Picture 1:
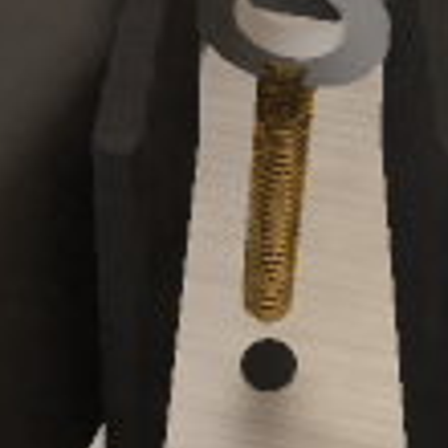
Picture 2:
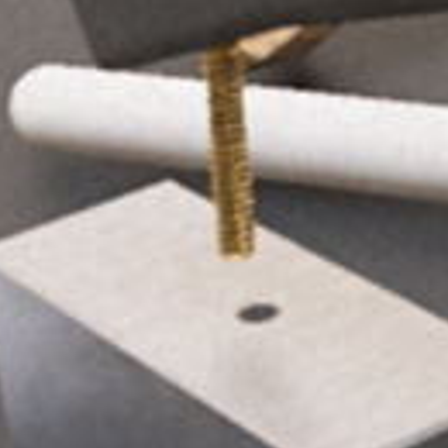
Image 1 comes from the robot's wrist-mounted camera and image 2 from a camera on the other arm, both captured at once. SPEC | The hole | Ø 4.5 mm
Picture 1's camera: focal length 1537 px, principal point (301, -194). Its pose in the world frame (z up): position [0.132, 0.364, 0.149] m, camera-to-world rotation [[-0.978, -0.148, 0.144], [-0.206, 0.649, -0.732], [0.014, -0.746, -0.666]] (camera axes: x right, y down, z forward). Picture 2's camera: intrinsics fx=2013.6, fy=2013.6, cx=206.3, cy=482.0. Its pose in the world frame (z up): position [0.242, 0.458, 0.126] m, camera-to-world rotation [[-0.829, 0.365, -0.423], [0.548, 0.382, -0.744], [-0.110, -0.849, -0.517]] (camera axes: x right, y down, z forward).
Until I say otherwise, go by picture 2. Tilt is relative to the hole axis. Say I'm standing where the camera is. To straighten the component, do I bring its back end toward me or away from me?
Toward
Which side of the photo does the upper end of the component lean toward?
The right.
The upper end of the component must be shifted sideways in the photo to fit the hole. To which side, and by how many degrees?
Left, 2°
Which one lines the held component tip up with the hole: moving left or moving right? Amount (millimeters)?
1 mm right
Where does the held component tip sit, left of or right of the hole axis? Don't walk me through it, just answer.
Left
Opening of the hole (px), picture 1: (268, 364)
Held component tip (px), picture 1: (266, 301)
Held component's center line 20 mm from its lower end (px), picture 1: (280, 146)
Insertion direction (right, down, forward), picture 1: [-0.01, 0.75, 0.67]
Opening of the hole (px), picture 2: (258, 313)
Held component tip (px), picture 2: (237, 253)
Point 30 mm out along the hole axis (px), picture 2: (226, 24)
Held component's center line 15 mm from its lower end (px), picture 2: (226, 109)
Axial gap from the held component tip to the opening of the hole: 6 mm
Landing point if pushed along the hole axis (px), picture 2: (243, 309)
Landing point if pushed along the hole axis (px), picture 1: (266, 342)
